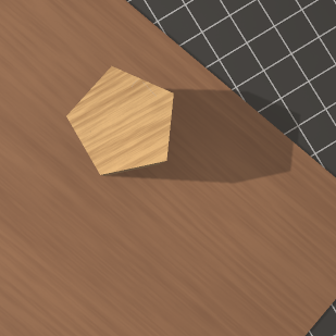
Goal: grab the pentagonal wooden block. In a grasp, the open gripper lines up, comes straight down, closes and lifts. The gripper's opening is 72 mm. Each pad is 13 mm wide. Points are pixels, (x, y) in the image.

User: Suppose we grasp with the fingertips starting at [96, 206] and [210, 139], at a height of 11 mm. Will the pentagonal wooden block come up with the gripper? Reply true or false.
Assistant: false
